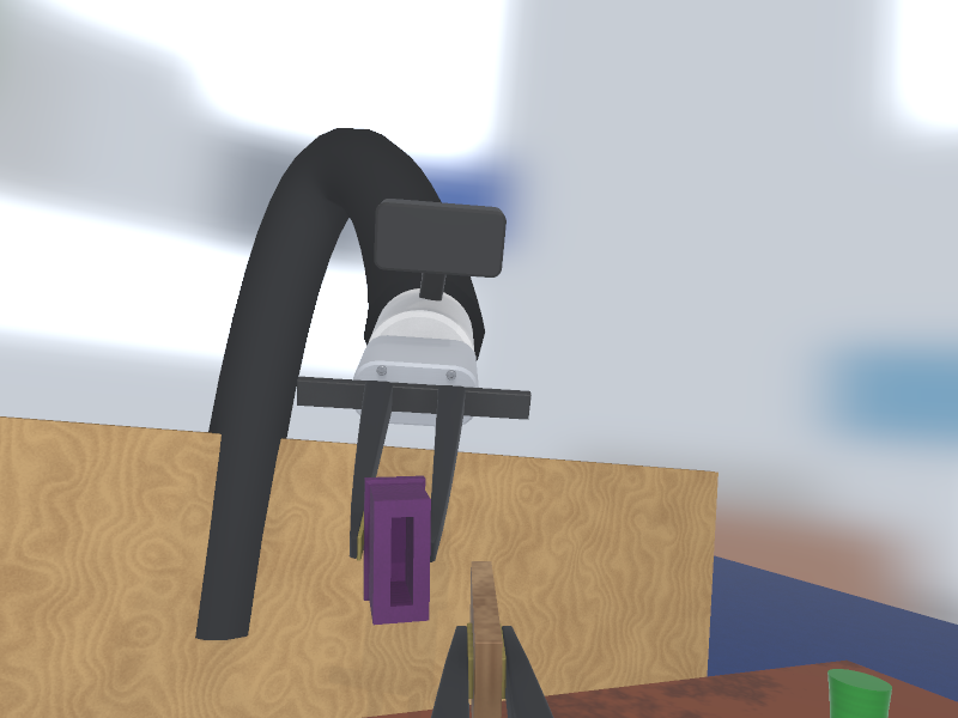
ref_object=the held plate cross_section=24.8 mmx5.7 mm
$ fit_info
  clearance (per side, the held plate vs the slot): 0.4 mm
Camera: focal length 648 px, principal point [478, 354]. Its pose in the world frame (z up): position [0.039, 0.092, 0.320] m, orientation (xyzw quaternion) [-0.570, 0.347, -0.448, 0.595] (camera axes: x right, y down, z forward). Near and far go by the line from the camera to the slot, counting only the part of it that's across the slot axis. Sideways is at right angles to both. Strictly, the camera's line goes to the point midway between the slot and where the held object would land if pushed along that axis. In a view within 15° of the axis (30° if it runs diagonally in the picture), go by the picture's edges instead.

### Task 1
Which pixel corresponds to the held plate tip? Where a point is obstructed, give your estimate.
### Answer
[480, 605]
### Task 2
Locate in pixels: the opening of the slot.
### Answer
[402, 561]
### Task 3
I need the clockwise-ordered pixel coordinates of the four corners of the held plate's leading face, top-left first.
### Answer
[471, 560], [491, 561], [489, 648], [469, 648]
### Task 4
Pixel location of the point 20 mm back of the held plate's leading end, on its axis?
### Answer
[482, 637]
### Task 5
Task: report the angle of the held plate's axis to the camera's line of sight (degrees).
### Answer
22
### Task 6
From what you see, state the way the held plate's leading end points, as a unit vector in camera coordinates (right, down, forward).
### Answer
[-0.03, -0.02, 1.00]
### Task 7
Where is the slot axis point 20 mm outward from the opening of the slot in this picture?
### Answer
[410, 587]
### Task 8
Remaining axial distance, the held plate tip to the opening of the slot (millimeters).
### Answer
9 mm
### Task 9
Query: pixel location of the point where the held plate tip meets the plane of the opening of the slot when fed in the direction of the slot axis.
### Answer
[473, 593]
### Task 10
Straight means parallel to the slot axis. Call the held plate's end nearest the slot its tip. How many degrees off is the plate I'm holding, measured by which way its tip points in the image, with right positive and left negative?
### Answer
10°
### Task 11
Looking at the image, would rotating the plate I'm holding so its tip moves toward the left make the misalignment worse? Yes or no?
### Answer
No
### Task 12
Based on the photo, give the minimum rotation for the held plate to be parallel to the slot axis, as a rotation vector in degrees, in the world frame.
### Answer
[-2, 1, 11]
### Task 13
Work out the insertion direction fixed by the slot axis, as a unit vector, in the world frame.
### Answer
[0.82, 0.56, 0.10]
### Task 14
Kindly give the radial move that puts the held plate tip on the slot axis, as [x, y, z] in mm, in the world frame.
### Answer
[-13.3, 17.8, 8.2]
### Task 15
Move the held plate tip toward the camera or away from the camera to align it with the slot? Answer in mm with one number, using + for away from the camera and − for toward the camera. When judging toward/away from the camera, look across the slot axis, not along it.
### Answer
-18
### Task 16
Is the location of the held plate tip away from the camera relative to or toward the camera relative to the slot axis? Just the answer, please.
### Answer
away
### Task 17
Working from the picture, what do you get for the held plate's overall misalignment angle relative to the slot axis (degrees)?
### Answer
11
